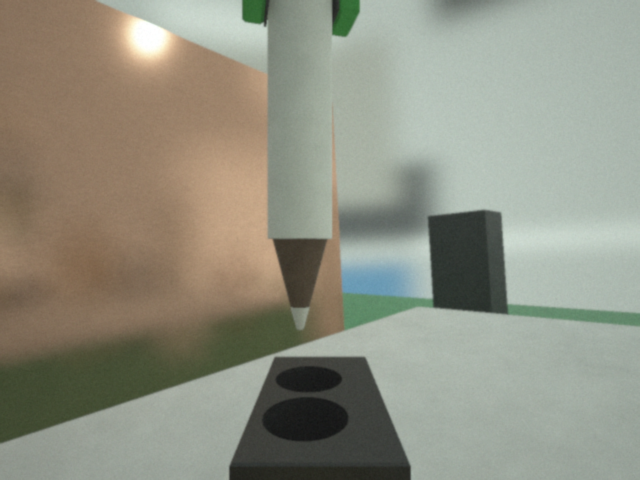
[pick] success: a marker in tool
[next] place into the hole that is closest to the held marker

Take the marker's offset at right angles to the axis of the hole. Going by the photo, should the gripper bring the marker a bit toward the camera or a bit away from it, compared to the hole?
A bit away from the camera, 4.7 mm.
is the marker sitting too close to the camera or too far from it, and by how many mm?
too close to the camera, 4.7 mm
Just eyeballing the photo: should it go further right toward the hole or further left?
It should go further right.
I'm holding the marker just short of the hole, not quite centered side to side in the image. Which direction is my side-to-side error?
Leftward.
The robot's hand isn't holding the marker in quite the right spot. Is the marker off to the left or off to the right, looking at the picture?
It's off to the left.
